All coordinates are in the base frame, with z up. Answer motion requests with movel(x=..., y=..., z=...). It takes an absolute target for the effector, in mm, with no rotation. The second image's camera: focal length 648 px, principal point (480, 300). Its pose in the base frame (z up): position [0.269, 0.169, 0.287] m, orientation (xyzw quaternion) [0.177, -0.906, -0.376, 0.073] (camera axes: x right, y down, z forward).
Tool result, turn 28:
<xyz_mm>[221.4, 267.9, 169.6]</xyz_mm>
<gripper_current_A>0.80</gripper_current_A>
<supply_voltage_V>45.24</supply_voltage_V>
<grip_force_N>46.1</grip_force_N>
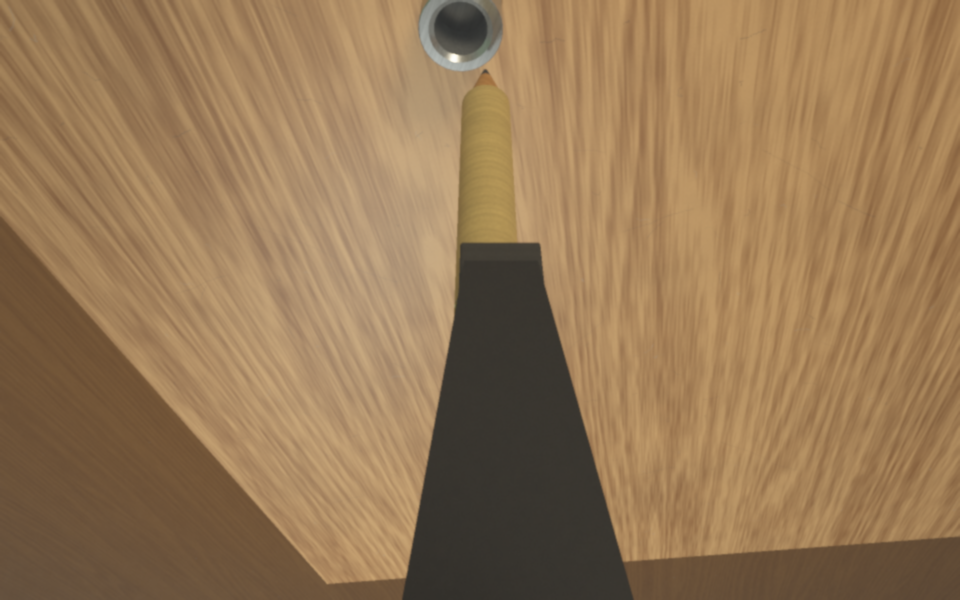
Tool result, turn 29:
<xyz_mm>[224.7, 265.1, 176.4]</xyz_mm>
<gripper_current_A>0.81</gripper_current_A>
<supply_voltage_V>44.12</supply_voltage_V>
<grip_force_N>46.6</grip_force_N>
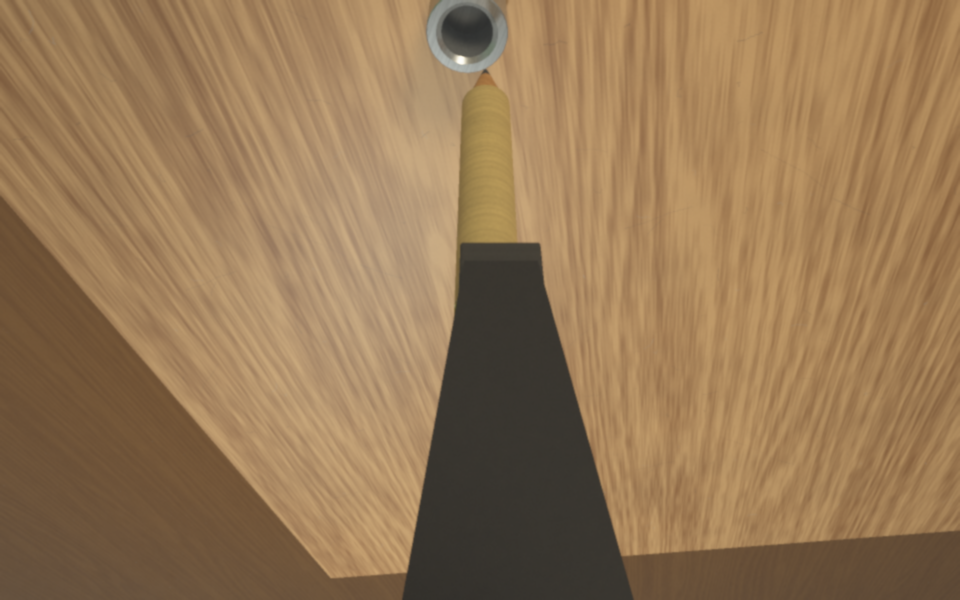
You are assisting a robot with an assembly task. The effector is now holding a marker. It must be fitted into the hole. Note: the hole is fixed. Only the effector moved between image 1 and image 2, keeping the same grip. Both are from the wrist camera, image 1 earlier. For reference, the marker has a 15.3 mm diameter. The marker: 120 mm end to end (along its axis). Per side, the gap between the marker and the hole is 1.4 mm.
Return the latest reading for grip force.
46.6 N
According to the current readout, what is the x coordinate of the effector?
224.7
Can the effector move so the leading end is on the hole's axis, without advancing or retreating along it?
movel(x=233.2, y=260.8, z=176.4)
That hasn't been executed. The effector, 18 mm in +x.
movel(x=242.7, y=265.1, z=176.4)
